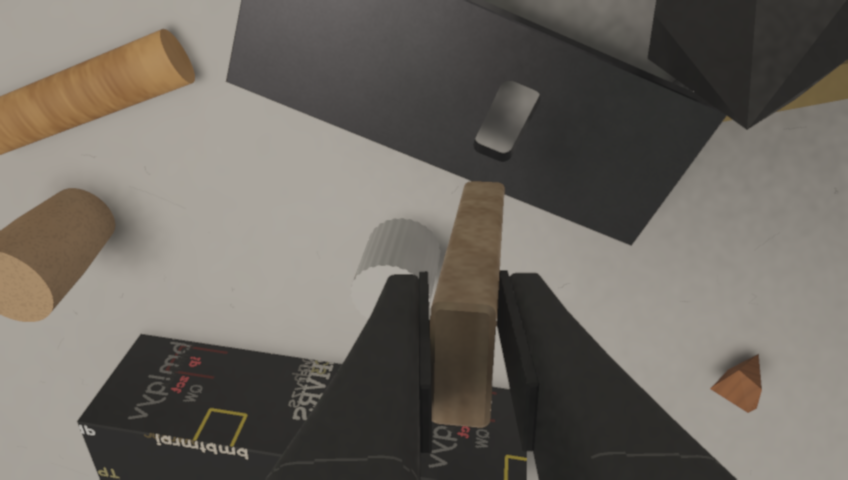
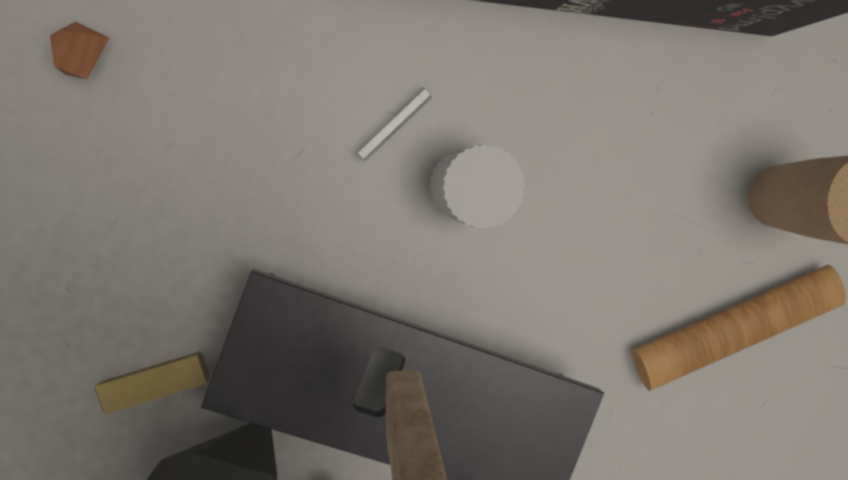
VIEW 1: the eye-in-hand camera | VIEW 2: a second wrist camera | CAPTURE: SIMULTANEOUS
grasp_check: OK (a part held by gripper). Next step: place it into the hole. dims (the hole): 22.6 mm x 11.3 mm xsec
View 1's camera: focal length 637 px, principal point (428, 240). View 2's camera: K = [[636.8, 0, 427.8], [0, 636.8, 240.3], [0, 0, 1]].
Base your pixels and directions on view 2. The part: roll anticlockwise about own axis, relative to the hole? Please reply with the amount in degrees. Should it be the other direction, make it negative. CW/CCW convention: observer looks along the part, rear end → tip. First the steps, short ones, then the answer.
Across its tip, its midline runs from (388, 403) to (416, 402)
Matched to the hole, that would run from (389, 399) to (415, 406)
So it's rolled about 22° anticlockwise
Answer: 22

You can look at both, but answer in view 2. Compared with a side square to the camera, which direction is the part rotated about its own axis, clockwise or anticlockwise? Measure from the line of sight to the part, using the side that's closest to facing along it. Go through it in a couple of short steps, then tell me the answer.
Across its tip, its midline runs from (388, 403) to (416, 402)
Square to the camera, that would run from (389, 405) to (416, 400)
So it's rolled about 9° clockwise
Answer: clockwise

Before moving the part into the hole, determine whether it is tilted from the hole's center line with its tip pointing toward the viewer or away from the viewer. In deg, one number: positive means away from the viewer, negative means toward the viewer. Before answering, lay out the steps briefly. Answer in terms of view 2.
If it were straight, the part would be seen about 21° from end-on
It's seen about 34° from end-on
Its rear end leans 34 - 21 = 13° away from the viewer, so its tip points toward the viewer
Answer: -13

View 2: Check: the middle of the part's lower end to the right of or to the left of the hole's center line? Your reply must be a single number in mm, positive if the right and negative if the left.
5.0

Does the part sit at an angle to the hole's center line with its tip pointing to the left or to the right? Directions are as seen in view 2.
right

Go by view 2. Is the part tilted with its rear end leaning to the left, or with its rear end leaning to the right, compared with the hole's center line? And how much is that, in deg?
left, 3°

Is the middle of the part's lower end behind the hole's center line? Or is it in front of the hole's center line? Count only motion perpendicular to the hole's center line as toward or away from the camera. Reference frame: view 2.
in front

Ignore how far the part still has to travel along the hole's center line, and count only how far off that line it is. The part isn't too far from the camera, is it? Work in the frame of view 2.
No, it isn't.
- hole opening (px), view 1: (505, 122)
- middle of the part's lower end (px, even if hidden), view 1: (482, 224)
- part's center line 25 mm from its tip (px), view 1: (475, 269)
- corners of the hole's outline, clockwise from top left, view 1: (504, 77), (544, 94), (507, 164), (470, 149)
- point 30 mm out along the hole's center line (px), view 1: (501, 177)
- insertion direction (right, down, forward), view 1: [0.14, -0.57, 0.81]
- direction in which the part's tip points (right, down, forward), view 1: [0.13, -0.37, 0.92]
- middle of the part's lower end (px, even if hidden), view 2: (402, 403)
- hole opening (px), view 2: (379, 382)
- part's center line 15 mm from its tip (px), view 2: (409, 437)
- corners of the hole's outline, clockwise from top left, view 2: (375, 344), (407, 355), (383, 419), (350, 409)
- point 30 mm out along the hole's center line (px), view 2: (387, 416)
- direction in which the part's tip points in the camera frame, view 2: [-0.14, -0.33, 0.93]
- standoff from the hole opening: 39.2 mm
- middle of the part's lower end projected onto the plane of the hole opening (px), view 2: (389, 360)
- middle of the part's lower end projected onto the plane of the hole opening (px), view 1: (492, 146)
